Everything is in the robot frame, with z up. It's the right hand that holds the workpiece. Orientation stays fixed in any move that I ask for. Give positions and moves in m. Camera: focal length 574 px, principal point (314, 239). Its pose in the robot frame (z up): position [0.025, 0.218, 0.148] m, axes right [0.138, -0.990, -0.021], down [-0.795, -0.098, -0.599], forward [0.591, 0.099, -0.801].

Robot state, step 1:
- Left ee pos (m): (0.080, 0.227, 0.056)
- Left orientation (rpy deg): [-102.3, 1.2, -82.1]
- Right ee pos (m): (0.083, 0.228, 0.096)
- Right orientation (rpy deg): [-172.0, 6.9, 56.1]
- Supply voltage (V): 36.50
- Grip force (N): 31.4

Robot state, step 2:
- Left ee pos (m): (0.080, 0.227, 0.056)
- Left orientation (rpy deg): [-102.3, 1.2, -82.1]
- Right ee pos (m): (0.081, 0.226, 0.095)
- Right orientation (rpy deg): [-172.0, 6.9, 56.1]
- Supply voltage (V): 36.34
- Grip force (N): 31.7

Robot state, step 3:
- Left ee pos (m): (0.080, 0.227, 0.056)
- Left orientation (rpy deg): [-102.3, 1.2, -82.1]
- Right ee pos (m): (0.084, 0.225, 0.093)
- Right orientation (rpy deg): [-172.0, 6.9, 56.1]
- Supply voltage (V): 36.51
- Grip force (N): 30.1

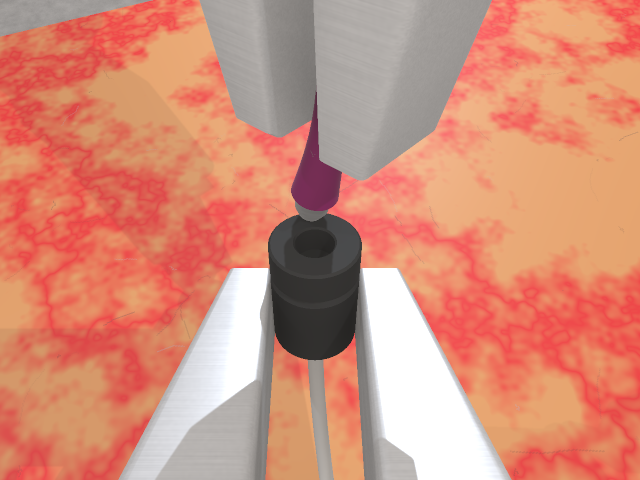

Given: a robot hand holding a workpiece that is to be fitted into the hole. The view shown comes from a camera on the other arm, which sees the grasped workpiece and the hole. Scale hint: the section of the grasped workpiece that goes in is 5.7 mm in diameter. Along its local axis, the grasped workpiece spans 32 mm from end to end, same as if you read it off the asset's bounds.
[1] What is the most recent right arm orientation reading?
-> [-172.0, 6.9, 56.1]
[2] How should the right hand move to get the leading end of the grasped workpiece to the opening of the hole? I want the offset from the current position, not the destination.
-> (-0.007, -0.002, 0.000)
